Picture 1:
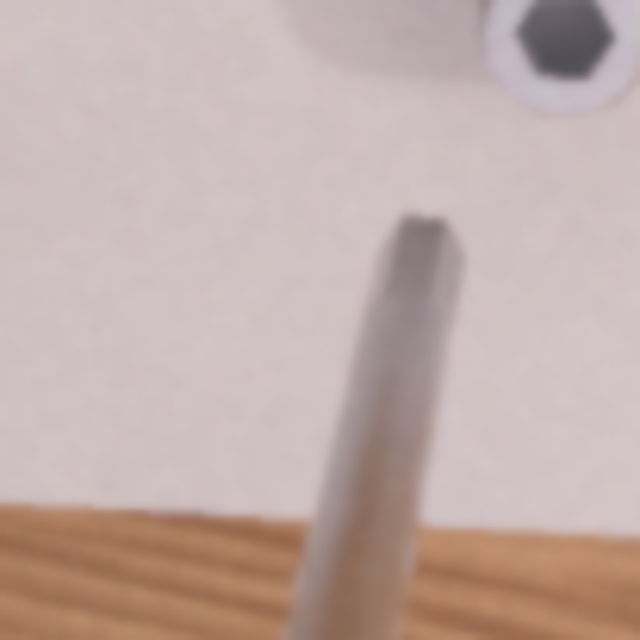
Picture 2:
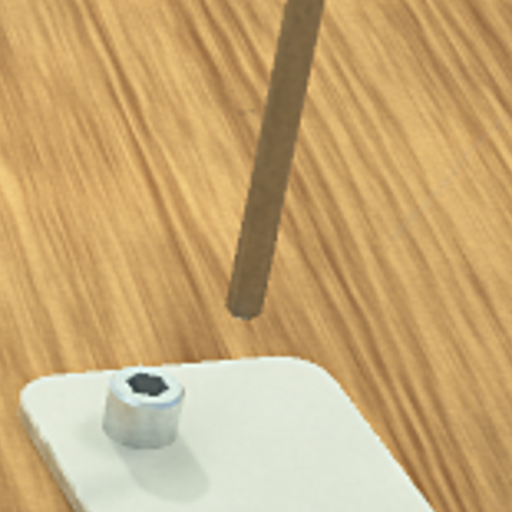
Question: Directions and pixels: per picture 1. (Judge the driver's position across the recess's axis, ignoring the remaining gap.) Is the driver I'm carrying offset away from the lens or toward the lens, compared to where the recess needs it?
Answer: It's offset away from the lens.
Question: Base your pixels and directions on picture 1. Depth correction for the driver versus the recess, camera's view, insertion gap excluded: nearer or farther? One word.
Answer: nearer
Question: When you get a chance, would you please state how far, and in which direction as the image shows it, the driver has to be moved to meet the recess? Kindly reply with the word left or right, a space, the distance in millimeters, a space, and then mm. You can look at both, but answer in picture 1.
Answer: right 4.1 mm
